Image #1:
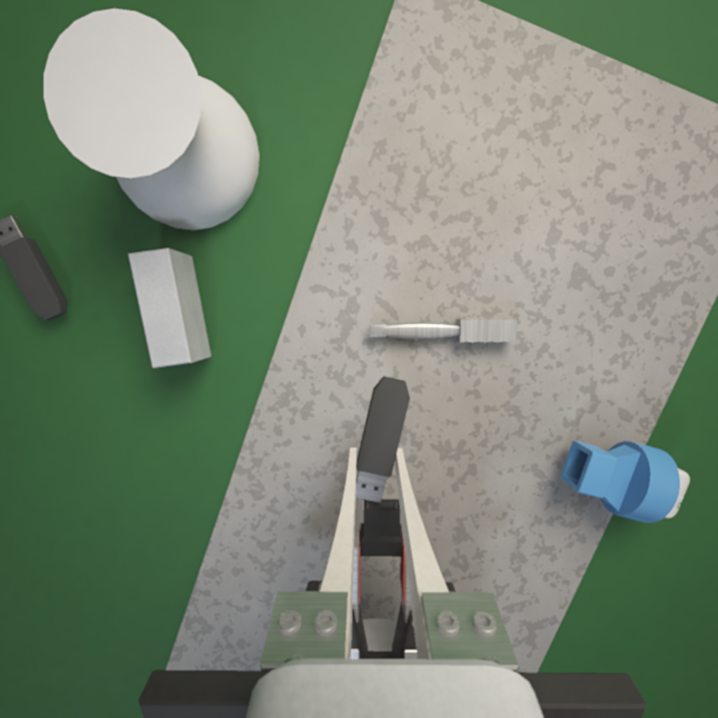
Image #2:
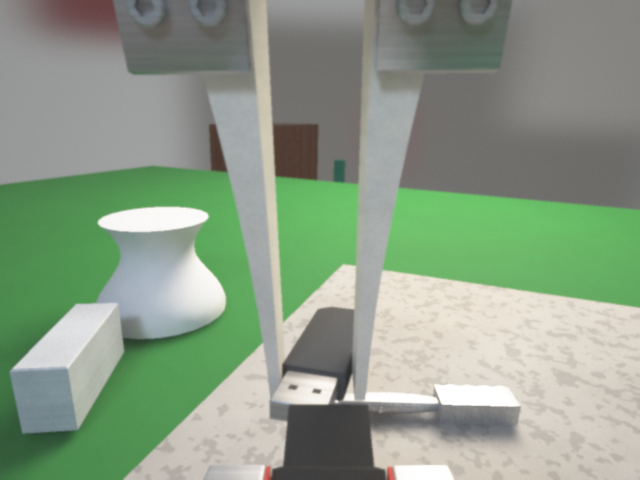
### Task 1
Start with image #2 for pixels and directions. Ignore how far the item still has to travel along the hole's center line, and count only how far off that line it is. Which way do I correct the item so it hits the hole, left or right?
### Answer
right

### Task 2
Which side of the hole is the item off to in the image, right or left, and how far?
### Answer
Left, 6.2 mm

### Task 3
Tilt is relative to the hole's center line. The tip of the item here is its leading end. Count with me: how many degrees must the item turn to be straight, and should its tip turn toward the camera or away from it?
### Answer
14 degrees, away from the camera.

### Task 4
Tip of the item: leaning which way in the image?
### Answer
Left

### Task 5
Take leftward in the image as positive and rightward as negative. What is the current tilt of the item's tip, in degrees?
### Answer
13°

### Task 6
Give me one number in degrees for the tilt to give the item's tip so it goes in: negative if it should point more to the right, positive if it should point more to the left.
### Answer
-13°

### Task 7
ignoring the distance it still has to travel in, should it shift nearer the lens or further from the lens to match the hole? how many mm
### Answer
nearer the lens, 2.1 mm

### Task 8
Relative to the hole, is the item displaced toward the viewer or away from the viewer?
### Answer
Away from the viewer
